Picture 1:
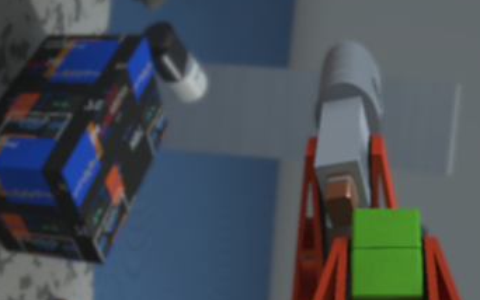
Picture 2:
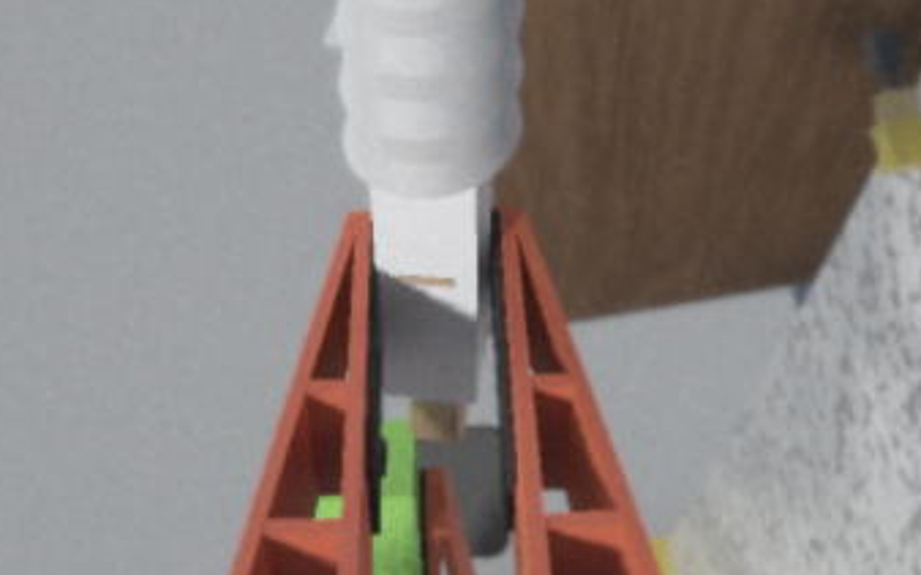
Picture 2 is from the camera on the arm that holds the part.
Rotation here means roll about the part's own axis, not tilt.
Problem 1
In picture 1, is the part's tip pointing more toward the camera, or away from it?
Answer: Toward

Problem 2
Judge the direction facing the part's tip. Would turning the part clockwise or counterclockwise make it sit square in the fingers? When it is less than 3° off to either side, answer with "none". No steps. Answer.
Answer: Clockwise

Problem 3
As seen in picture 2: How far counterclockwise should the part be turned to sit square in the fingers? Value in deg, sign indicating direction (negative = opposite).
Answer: 9
